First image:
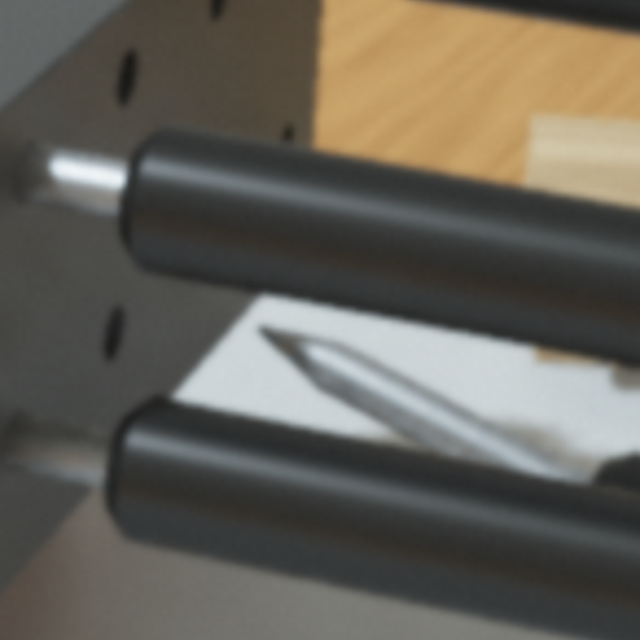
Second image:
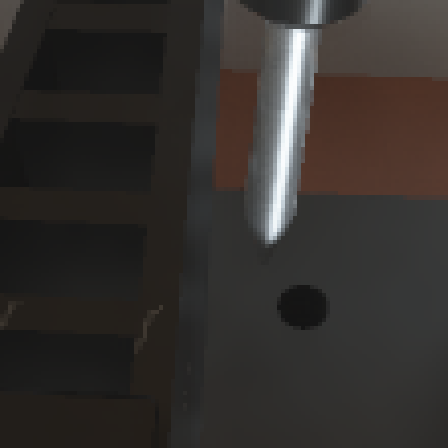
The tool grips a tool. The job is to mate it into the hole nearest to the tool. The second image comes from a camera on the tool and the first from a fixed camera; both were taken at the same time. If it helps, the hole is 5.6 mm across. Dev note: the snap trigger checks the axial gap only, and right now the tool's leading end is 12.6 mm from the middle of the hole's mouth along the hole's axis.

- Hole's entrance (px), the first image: [114, 333]
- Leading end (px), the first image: [257, 327]
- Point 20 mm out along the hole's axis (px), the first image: [316, 373]
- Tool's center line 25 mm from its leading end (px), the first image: [494, 453]
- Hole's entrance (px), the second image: [303, 306]
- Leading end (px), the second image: [263, 262]
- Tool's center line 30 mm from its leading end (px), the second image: [291, 36]
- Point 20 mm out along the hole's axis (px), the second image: [313, 219]
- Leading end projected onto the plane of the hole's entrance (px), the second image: [259, 315]
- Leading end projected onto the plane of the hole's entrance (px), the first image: [132, 302]
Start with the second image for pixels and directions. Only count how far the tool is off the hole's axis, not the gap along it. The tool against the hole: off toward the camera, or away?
toward the camera
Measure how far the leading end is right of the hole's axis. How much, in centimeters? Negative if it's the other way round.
-0.47
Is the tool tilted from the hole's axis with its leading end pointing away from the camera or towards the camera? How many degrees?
Towards, 17°
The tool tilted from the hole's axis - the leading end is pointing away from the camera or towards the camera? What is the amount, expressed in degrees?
Towards, 17°
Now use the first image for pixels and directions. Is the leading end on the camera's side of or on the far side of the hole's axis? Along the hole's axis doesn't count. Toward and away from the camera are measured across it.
Far side
